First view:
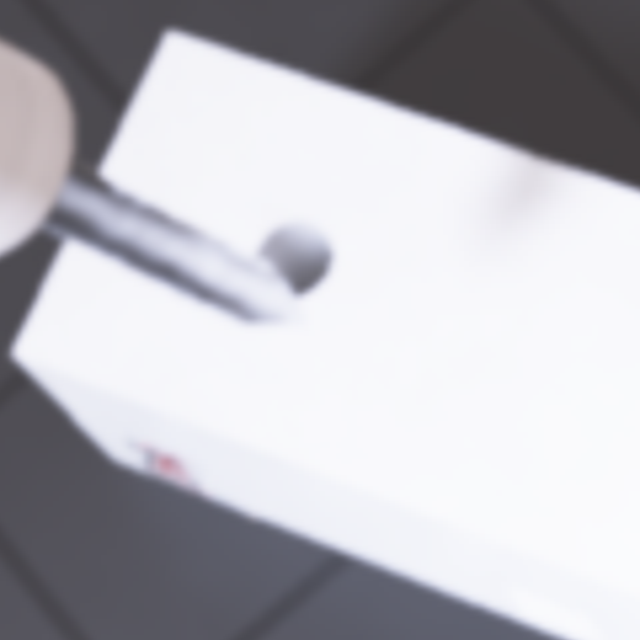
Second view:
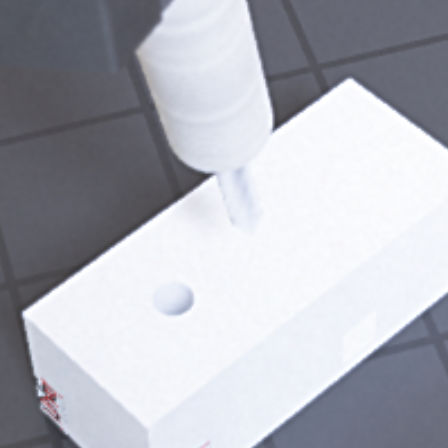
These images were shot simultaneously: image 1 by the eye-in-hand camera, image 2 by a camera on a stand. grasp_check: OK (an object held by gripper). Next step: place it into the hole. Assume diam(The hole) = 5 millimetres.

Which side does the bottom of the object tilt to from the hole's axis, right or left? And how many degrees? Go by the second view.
right, 6 degrees

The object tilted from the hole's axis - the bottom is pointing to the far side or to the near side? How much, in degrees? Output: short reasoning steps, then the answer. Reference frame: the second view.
If it were straight, the object would be seen about 39° from end-on
It's seen about 23° from end-on
Its top leans 39 - 23 = 16° to the near side, so its bottom points to the far side
Final answer: far side, 16 degrees

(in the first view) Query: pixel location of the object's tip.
(306, 322)

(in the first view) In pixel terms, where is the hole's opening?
(294, 259)

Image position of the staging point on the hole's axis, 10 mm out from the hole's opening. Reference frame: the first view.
(246, 194)

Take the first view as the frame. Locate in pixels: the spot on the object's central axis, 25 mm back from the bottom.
(30, 179)

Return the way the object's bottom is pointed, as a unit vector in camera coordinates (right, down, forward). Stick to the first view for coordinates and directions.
[0.58, 0.18, 0.80]

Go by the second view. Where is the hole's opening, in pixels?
(173, 299)

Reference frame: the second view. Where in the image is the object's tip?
(252, 233)

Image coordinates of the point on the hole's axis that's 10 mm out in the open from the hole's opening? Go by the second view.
(168, 243)

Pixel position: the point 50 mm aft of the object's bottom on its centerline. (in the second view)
(187, 16)

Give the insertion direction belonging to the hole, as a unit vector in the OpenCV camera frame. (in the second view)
[0.05, 0.61, 0.79]

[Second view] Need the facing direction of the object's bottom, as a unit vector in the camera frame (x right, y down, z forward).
[0.15, 0.34, 0.93]

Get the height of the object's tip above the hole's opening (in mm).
11.0 mm

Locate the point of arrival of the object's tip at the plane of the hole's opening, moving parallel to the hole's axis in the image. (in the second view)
(254, 294)

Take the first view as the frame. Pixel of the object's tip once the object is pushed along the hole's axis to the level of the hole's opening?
(356, 389)

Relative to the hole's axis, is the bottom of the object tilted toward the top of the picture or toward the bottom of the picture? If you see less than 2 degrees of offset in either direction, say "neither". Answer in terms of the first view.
neither

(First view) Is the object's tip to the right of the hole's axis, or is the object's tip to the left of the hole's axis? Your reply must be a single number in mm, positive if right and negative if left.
3.6
